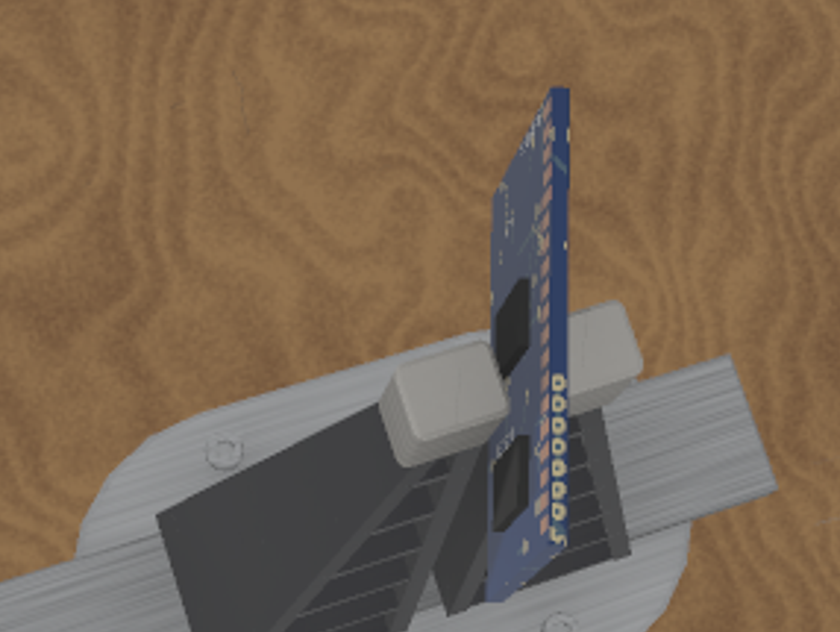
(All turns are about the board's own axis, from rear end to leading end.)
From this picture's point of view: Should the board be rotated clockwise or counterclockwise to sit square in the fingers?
counterclockwise
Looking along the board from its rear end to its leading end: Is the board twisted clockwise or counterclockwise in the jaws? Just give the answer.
counterclockwise
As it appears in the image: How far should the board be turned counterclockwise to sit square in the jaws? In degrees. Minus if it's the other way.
19.4
